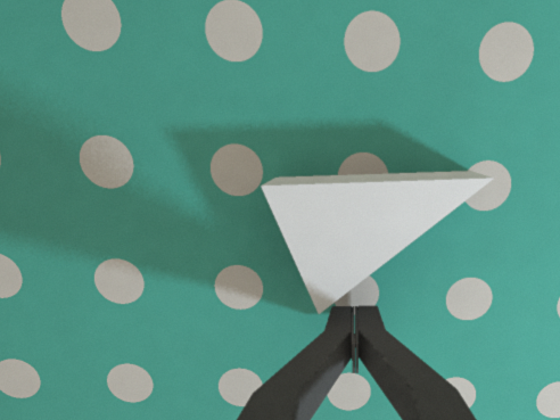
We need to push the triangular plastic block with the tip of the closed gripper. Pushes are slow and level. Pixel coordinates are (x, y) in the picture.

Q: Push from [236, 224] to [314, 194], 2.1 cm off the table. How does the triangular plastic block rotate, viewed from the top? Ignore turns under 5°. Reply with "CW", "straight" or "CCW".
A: CW
